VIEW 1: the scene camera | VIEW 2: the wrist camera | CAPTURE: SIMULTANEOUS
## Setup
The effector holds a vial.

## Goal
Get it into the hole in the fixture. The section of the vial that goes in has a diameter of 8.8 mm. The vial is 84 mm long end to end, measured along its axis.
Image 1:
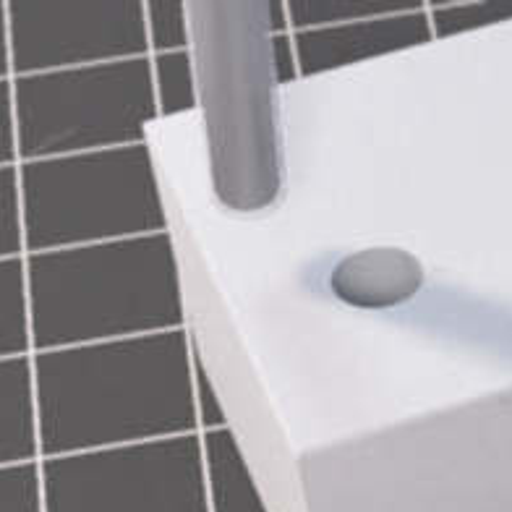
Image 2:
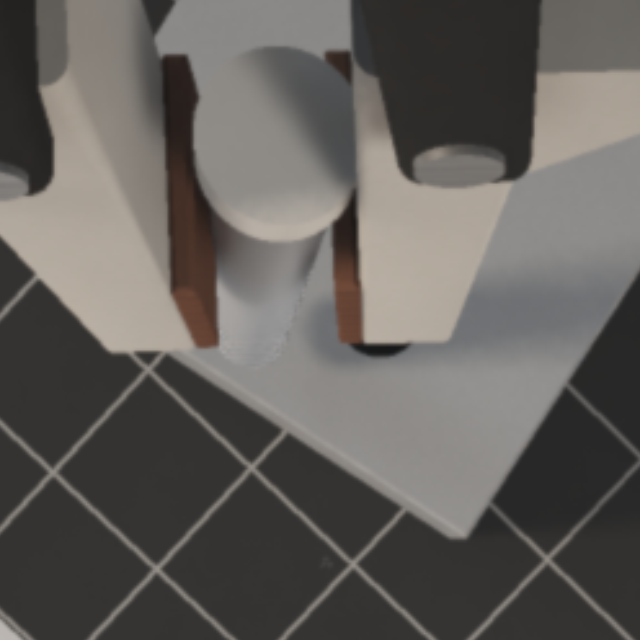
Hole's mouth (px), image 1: (377, 277)
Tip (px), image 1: (248, 196)
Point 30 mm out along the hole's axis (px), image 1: (339, 58)
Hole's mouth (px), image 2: (379, 313)
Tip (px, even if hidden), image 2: (250, 330)
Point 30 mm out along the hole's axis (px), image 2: (382, 269)
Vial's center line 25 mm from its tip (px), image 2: (256, 295)
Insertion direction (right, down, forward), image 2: [-0.04, -0.10, 0.99]
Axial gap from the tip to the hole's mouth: 7.4 mm
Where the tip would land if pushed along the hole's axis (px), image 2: (255, 338)
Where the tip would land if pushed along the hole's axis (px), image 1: (259, 246)
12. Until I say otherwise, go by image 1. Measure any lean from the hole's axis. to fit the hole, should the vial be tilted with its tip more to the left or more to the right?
right
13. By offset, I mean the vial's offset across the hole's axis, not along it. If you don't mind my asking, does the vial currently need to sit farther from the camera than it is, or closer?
closer
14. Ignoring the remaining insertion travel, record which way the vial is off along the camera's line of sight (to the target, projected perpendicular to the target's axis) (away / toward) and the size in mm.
Away, 8.8 mm
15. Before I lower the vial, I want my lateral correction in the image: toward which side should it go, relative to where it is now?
The right.
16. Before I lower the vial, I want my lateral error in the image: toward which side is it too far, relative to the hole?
The left.
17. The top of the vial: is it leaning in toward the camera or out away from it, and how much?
In toward the camera, 4 degrees
